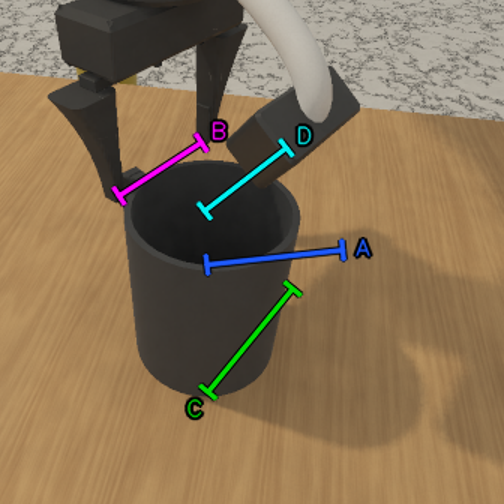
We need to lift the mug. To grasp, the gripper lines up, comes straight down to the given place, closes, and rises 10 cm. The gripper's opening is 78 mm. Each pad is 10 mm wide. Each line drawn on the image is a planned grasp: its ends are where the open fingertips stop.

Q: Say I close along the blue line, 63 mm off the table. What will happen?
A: It's held firmly, and lifts cleanly.
